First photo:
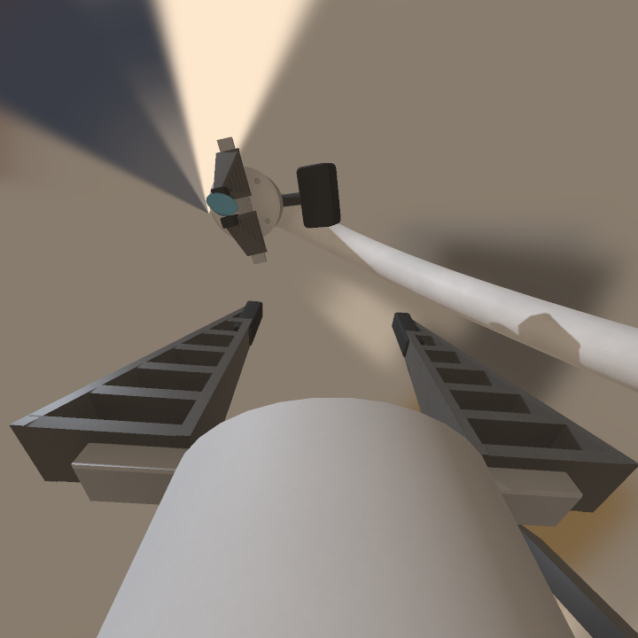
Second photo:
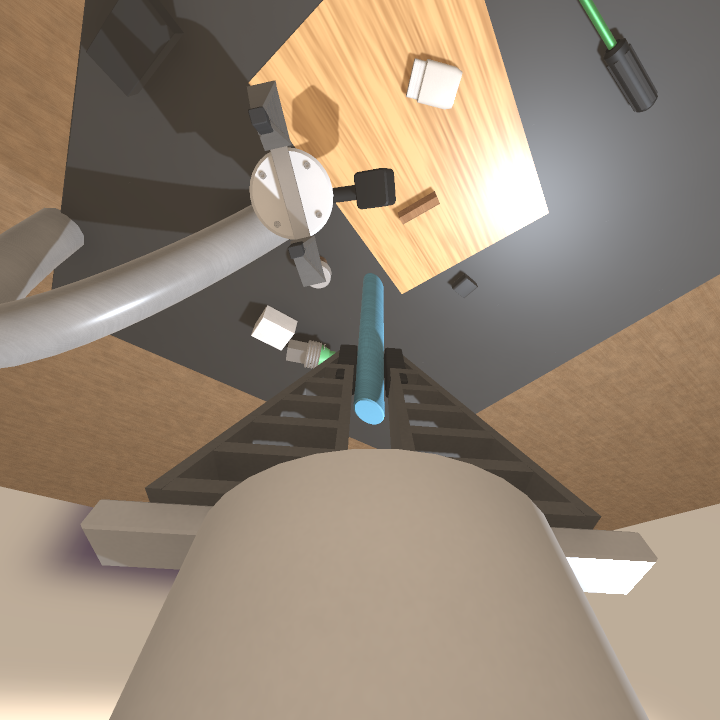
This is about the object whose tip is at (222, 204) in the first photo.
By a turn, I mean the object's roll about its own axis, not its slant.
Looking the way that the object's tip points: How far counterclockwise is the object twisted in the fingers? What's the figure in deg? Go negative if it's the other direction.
29.5
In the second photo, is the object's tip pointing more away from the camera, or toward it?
Away
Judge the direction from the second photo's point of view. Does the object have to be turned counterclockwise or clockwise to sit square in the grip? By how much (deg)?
29.5 degrees clockwise
